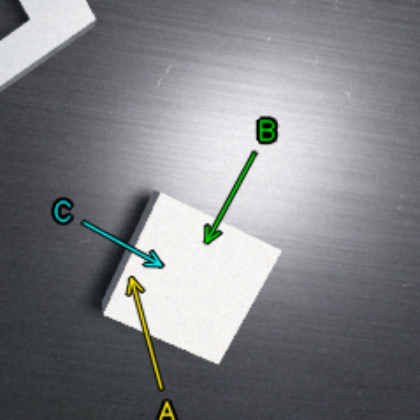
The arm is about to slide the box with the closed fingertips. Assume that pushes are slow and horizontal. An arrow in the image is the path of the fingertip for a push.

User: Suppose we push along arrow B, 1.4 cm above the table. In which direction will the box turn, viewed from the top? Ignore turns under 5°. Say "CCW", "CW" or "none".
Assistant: none
